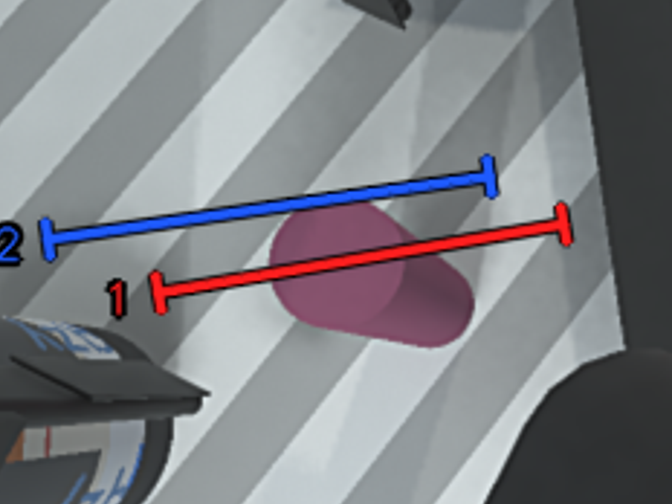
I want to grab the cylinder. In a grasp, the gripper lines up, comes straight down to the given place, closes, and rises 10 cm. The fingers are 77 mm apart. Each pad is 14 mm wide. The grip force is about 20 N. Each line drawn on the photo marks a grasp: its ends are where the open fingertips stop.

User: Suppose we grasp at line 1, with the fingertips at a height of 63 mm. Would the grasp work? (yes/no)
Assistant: yes
